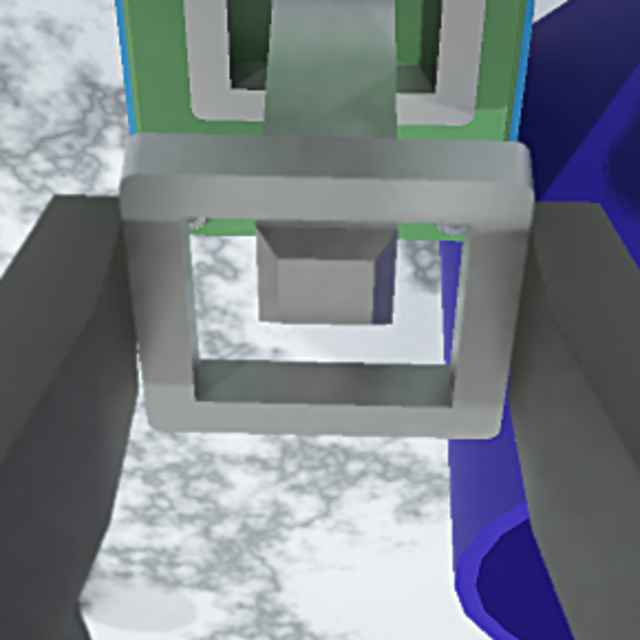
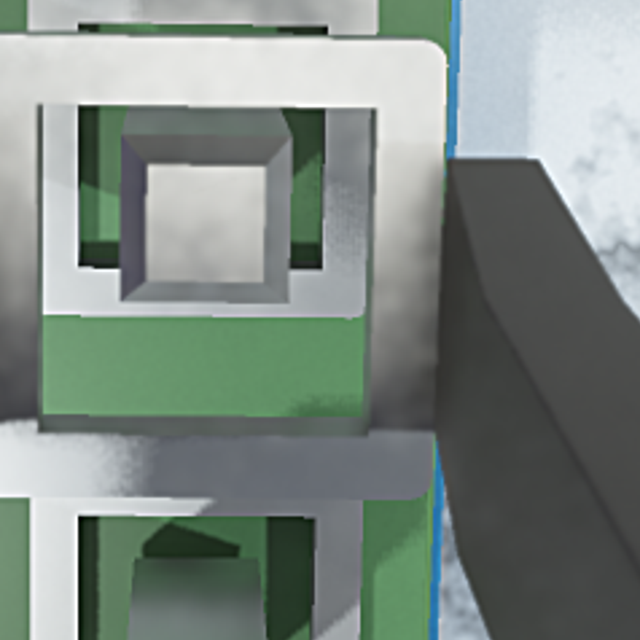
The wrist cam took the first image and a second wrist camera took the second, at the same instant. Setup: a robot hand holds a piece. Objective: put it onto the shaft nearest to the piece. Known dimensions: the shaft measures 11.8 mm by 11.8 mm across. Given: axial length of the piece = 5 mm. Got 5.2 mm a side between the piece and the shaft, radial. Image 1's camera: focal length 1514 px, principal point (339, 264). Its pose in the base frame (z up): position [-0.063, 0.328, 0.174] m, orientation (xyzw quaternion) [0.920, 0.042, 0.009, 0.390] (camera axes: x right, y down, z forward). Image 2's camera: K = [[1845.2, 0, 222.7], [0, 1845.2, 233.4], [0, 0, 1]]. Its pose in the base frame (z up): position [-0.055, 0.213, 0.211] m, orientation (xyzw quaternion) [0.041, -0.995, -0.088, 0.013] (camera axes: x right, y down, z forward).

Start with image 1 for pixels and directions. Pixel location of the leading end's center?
(326, 275)

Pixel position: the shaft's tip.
(325, 293)

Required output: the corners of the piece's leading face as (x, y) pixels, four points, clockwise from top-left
(124, 129), (531, 139), (495, 396), (153, 388)

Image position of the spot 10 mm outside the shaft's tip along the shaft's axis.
(322, 384)

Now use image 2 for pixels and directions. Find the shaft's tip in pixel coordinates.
(205, 224)

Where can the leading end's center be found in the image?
(204, 259)

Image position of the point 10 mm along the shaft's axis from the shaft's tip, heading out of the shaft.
(207, 251)

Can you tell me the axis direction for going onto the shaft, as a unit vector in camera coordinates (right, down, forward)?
[-0.02, -0.18, 0.98]

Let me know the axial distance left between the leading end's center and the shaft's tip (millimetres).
0 mm

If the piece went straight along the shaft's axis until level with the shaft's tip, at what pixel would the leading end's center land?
(204, 258)

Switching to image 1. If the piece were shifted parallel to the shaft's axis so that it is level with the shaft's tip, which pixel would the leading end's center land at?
(326, 273)

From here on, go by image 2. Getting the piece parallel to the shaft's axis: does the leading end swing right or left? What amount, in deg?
right, 0.1°

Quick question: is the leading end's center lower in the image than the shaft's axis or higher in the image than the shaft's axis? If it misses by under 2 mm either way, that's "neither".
lower

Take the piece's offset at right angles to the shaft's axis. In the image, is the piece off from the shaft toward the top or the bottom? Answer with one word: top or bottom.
bottom
